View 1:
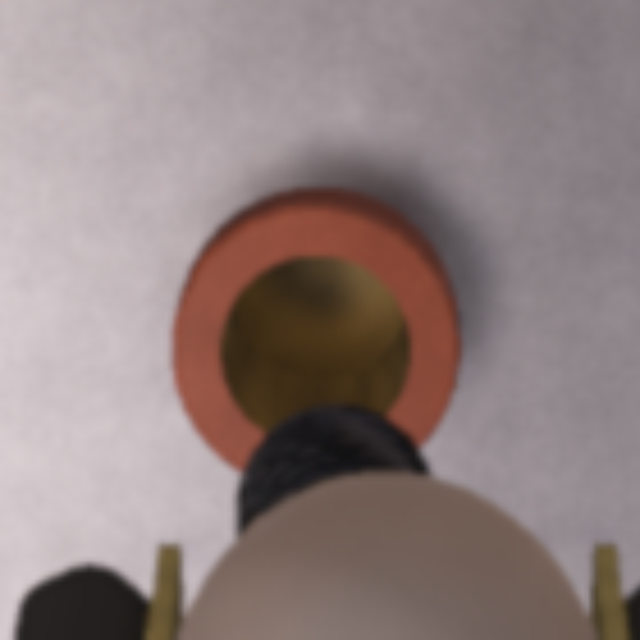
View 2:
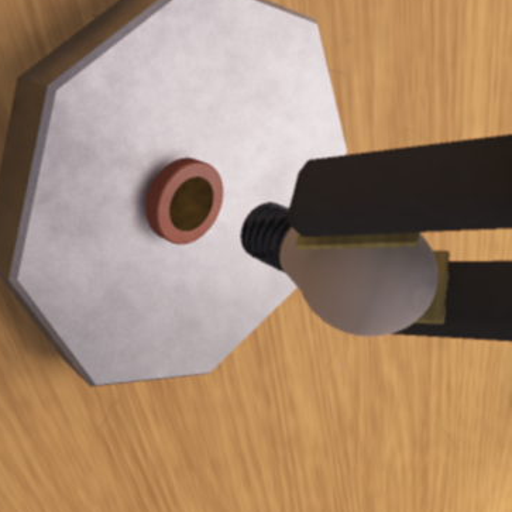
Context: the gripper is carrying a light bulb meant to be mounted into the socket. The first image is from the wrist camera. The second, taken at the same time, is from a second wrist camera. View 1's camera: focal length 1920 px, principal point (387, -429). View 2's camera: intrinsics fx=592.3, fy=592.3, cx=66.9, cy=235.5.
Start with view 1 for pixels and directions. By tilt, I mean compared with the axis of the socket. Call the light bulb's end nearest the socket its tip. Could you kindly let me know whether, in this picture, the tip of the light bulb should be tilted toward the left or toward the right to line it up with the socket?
The tip should be tilted toward the right.
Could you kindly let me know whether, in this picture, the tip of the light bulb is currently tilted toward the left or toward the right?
The tip is tilted toward the left.
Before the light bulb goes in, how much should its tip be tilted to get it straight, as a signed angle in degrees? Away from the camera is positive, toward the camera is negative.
-4.5°
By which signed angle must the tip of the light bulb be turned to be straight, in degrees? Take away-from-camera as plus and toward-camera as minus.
-4.5°
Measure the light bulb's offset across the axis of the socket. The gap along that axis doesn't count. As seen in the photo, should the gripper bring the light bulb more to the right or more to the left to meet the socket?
It should bring it more to the left.
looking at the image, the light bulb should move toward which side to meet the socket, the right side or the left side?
the left side
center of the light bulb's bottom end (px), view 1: (333, 503)
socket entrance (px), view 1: (315, 351)
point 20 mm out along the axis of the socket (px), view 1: (303, 482)
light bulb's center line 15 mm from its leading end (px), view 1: (362, 621)
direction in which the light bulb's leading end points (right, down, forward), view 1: [-0.13, 0.08, 0.99]
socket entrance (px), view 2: (192, 204)
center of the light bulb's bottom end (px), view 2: (262, 229)
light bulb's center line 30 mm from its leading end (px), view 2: (390, 284)
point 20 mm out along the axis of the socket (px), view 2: (256, 231)
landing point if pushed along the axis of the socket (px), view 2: (188, 198)
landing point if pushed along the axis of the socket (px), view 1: (342, 353)
